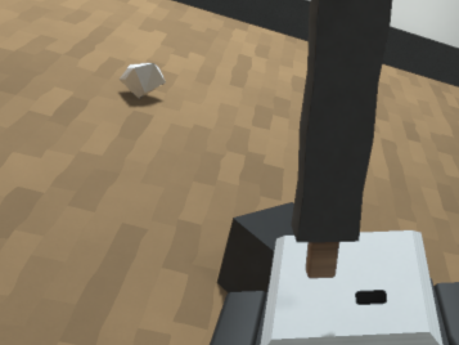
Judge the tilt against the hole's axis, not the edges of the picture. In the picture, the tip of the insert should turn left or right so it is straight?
right
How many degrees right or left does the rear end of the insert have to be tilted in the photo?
9° left.
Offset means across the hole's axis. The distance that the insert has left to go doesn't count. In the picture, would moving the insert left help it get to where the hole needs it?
No
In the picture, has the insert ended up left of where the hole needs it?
Yes
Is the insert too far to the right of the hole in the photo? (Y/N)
N
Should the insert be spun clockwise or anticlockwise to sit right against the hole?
clockwise
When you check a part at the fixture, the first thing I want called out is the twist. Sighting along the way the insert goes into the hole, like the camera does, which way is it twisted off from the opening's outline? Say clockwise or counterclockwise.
counterclockwise
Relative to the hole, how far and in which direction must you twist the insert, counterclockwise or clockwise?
Twist it 12° clockwise.
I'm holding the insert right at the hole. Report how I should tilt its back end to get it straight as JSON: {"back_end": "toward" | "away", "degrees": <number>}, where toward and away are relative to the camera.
{"back_end": "toward", "degrees": 5}
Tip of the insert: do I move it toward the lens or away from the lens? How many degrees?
Away from the lens, 5°
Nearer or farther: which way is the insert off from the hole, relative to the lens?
Nearer
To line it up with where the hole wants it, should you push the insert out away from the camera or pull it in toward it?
Push out
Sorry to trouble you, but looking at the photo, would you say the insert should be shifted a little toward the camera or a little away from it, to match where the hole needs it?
away
